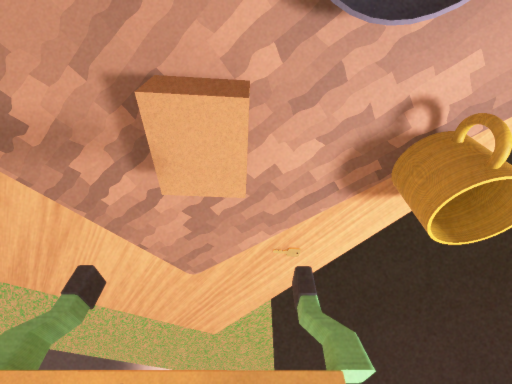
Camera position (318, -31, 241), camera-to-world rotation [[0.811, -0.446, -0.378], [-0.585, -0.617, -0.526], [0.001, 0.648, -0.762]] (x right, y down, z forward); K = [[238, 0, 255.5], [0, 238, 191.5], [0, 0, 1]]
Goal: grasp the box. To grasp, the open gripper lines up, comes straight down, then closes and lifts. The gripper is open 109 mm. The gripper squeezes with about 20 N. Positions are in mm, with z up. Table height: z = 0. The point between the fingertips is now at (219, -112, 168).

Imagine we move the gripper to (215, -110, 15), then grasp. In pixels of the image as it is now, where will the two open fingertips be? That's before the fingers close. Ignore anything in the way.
(169, 142) and (271, 143)

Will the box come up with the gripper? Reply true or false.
false
